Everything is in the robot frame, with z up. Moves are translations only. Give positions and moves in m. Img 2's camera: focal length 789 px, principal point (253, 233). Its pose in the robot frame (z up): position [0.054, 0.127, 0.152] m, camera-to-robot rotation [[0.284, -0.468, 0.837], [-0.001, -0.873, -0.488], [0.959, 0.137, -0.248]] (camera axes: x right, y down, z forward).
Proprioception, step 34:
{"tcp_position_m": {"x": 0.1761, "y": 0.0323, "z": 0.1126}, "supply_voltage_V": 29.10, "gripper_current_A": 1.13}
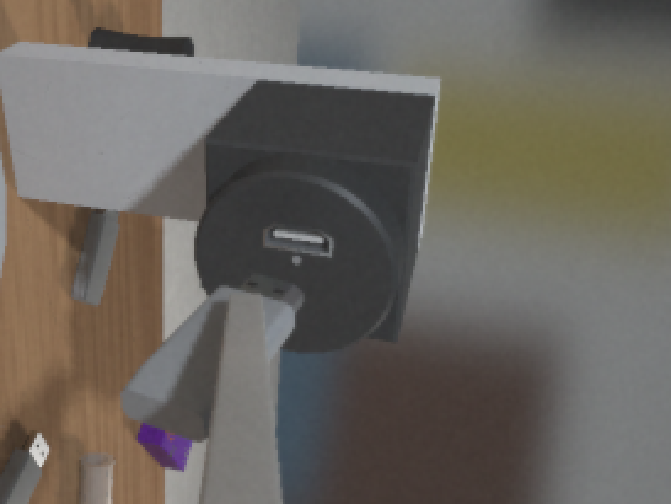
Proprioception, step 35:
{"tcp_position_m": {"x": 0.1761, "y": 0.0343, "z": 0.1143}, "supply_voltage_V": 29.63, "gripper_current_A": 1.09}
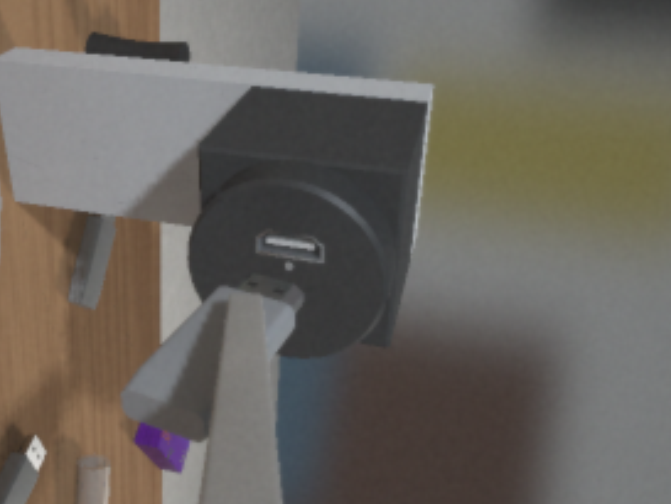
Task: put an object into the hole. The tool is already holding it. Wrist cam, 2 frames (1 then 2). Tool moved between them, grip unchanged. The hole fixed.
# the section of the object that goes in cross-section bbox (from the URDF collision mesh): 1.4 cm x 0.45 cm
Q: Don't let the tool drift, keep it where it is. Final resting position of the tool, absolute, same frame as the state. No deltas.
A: {"x": 0.1761, "y": 0.0343, "z": 0.1143}

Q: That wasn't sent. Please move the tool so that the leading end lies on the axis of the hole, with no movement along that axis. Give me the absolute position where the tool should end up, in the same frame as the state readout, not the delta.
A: {"x": 0.1761, "y": 0.0376, "z": 0.1146}

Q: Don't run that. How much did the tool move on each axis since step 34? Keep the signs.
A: {"x": 0.0000, "y": 0.0020, "z": 0.0017}
